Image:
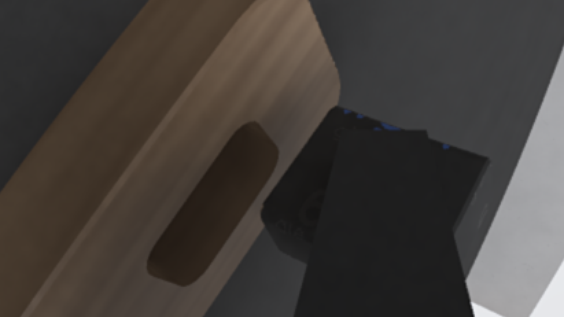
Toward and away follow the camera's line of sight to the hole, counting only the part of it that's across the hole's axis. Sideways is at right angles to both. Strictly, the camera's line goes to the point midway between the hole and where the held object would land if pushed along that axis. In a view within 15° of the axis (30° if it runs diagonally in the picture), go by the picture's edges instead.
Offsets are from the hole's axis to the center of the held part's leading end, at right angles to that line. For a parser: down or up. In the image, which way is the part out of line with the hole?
up
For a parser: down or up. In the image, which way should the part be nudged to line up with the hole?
down
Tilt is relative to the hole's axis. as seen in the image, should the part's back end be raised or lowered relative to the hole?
it should be lowered.
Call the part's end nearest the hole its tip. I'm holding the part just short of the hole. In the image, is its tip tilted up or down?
Down
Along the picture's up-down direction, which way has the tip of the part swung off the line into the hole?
Downward
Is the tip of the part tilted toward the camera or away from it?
away
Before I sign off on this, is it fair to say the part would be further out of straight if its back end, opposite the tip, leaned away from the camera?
No
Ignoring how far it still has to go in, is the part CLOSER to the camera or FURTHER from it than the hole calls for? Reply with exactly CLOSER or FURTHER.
FURTHER
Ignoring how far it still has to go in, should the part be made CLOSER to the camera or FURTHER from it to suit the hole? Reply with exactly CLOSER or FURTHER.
CLOSER
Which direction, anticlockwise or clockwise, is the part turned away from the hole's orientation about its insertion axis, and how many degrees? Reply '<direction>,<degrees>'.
clockwise,13
